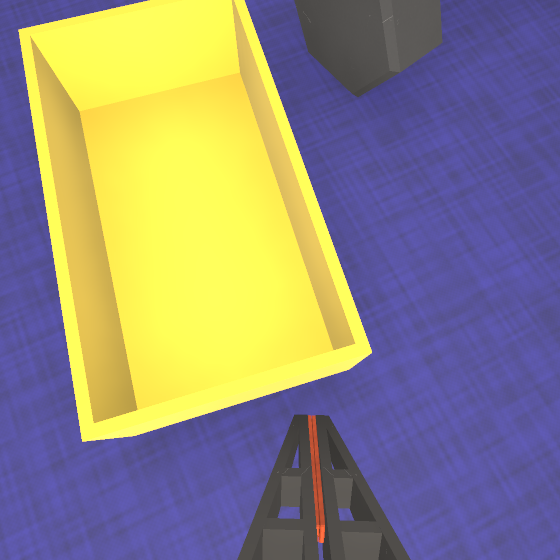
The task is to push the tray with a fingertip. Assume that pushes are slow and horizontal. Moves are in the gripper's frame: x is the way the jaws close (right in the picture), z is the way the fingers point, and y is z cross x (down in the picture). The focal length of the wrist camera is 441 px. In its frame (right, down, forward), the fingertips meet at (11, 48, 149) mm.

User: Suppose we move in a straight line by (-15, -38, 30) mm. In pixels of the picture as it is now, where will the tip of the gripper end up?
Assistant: (272, 284)

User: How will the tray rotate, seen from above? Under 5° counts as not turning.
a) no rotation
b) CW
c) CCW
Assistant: c
